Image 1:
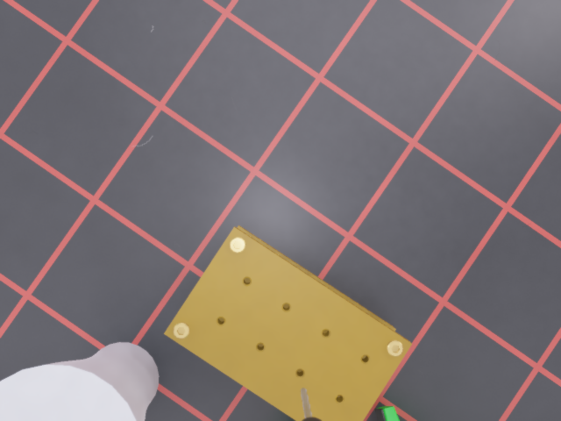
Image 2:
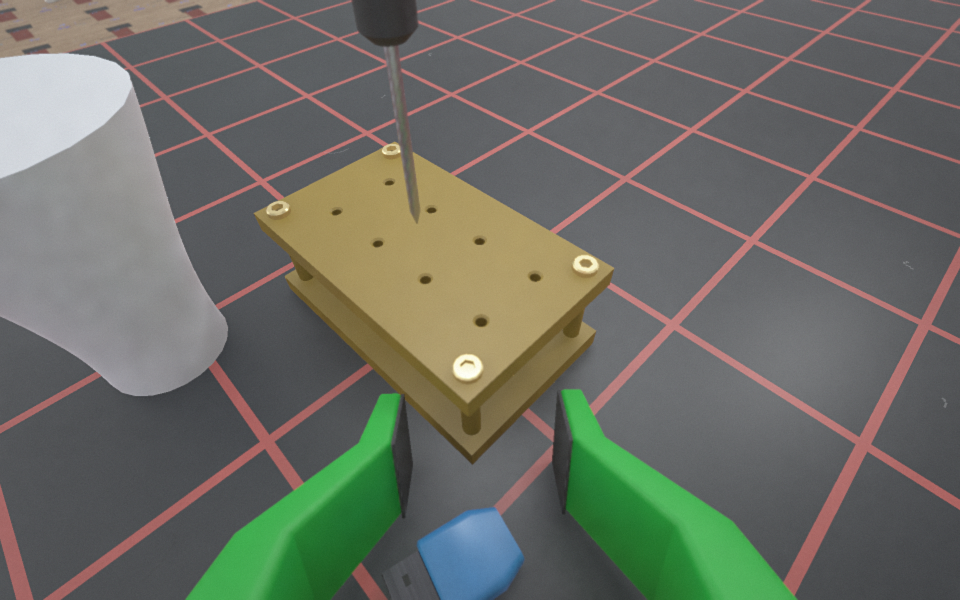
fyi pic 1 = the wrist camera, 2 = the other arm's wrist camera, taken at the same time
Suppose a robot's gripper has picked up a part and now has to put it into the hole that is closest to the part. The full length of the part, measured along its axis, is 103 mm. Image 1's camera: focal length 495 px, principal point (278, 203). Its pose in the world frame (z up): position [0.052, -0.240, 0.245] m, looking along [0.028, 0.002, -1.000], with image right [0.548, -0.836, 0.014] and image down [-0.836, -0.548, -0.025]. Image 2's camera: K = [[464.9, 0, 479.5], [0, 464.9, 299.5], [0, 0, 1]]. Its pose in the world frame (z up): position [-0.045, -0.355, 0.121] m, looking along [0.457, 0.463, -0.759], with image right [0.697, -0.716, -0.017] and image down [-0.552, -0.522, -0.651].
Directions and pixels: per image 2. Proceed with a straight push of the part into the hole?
Yes. It's lined up and straight, so push it straight in.
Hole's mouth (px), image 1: (300, 373)
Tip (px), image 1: (302, 388)
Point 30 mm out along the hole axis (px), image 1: (305, 399)
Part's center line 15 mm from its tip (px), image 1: (305, 402)
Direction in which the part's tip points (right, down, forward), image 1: [-0.02, 0.03, 1.00]
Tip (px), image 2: (417, 223)
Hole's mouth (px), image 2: (425, 278)
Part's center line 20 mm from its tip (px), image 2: (405, 143)
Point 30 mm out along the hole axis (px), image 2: (410, 180)
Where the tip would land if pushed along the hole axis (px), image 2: (425, 278)
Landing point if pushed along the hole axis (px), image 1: (300, 373)
